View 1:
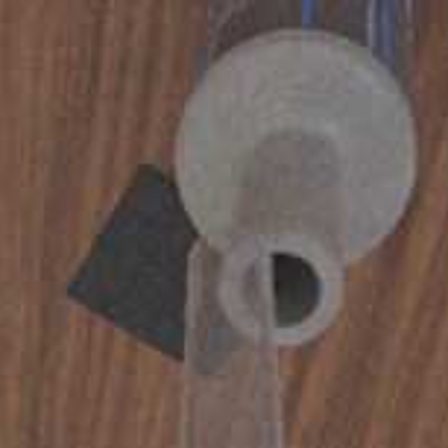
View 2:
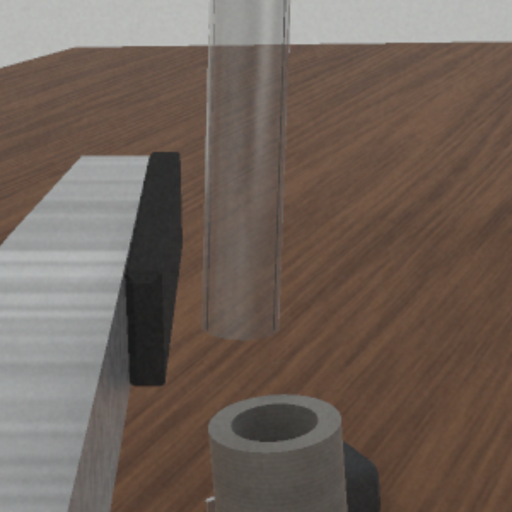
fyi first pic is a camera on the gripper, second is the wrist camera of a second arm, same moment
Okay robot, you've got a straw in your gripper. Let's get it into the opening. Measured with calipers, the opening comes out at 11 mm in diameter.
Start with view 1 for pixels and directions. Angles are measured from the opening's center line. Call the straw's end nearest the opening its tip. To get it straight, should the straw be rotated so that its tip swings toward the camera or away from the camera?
Toward the camera
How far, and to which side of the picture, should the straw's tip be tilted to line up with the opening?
5° to the right
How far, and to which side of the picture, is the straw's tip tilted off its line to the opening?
5° to the left
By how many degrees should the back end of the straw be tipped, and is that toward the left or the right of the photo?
5°, toward the left.
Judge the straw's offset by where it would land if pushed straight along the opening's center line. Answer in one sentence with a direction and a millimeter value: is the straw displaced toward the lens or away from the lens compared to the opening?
It is displaced 8 mm toward the lens.
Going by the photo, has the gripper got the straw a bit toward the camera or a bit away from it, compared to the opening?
A bit toward the camera, 8 mm.
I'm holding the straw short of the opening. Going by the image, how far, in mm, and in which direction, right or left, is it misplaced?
7 mm, left
